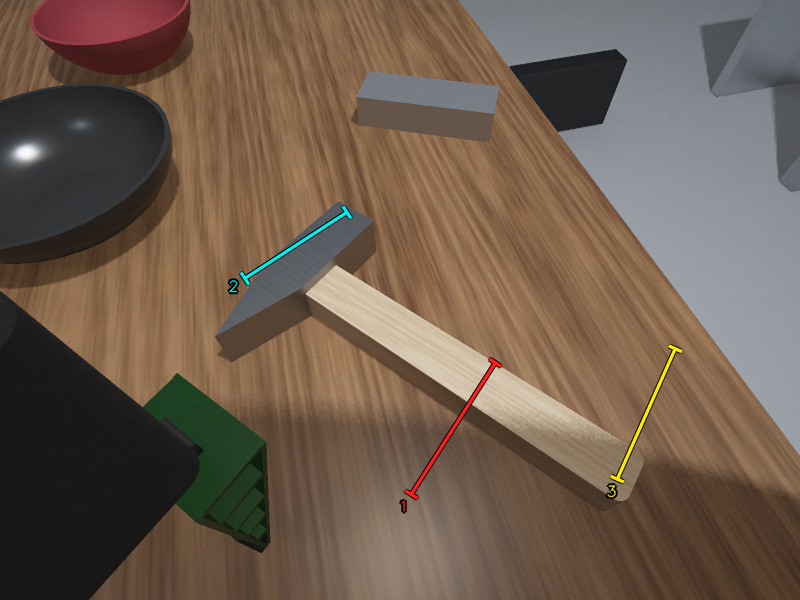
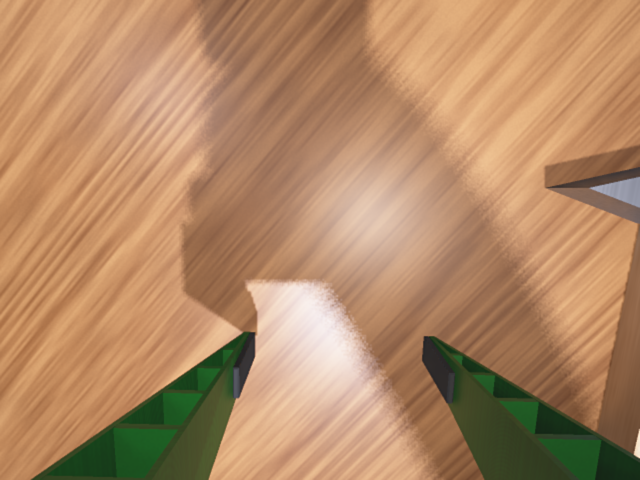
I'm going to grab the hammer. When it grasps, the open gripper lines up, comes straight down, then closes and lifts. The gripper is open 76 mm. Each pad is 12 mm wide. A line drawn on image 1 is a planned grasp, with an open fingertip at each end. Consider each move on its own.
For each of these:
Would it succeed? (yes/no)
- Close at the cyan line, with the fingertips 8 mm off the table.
no
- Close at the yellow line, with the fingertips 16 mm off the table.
no
